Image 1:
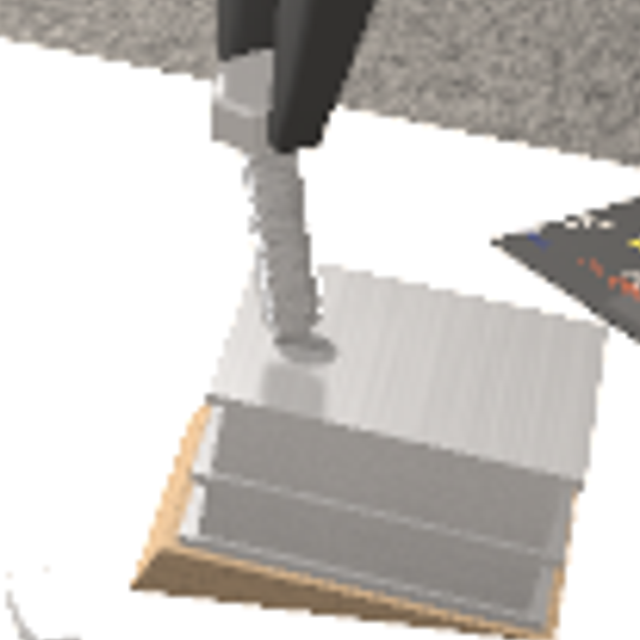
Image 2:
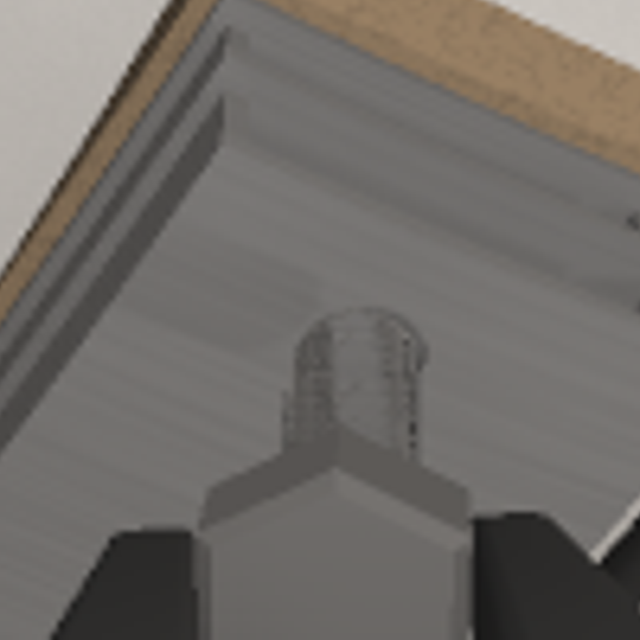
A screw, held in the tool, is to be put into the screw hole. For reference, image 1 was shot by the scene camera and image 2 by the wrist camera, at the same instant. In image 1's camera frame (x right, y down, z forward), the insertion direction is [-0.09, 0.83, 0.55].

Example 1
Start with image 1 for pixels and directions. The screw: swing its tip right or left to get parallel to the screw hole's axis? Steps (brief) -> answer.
Tip at (292, 318)
50 mm back along its center line: (266, 117)
If it were straight, that would be at (341, 94)
The difference has a component of 66.7 px left
At about 5.44 px/mm, that's 66.7 / 5.44 = 12.3 mm
Its rear end leans asin(12.3 / 50) = 14° that way, so its tip points right
Answer: Left
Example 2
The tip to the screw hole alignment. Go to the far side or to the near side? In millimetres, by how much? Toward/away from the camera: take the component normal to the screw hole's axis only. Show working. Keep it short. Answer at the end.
Image 1: tip at (292, 318), screw hole at (306, 348)
Image 2: tip at (355, 363), screw hole at (361, 356)
Let g be the gap along the axis, d the offset away from image 1's camera, and s the offset to the right in image 1
s ≈ -4.0 mm
In image 1 it looks 5.3 mm out along the axis: 0.86 g + 0.51 d = 5.3
In image 2 it looks -0.6 mm across the axis (right is positive): 0.85 d - 0.53 s = -0.6
Solving: g = 8.1 mm, d = -3.2 mm
Answer: 3.2 mm to the far side
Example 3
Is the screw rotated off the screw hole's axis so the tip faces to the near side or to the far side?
Far side
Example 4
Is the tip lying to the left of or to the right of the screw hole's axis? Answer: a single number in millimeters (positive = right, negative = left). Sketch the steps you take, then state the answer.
Tip at (292, 318), screw hole at (306, 348)
Gap along the axis ≈ 8.1 mm
Pushed straight in, it lands at (284, 352)
Its miss has a component of 20.5 px left
Scale that way ≈ 5.14 px/mm
Offset = 20.5 / 5.14 = 4.0 mm
Answer: -4.0
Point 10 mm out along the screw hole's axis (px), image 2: (365, 414)
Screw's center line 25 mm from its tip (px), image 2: (347, 450)
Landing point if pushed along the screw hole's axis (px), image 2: (352, 317)
